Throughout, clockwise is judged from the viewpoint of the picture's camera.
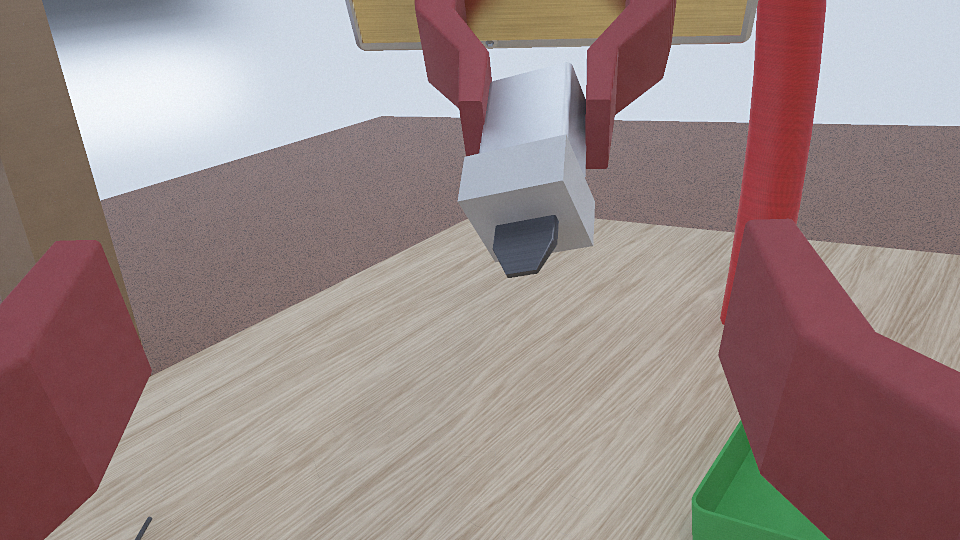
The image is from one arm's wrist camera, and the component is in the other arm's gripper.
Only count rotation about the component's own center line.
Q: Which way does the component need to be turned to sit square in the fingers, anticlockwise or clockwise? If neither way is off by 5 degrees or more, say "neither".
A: clockwise
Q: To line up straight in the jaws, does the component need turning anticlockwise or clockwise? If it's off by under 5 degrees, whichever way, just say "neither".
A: clockwise
